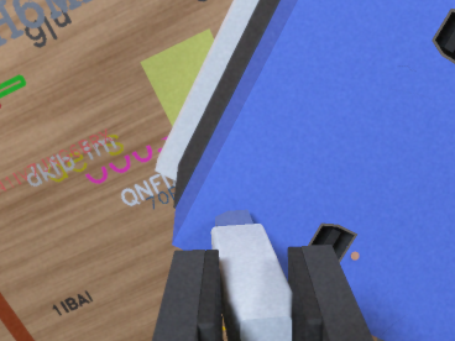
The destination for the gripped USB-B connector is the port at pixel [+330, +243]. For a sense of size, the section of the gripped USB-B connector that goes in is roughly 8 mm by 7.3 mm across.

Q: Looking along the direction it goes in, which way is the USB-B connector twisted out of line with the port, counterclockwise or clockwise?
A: It's twisted 30° counterclockwise out of line.

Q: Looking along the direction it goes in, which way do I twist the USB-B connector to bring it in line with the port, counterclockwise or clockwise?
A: Twist it 30° clockwise.

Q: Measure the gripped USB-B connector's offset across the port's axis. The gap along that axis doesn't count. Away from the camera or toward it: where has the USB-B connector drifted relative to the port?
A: Toward it

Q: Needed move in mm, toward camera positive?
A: -11.8 mm

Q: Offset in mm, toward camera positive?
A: 11.8 mm

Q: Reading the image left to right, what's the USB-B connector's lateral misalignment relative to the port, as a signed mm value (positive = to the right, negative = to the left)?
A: -20.2 mm

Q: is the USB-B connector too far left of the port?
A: yes

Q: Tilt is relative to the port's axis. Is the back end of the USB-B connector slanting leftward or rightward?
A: It slants rightward.

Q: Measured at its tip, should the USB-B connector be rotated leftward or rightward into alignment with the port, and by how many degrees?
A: Rightward, 4°
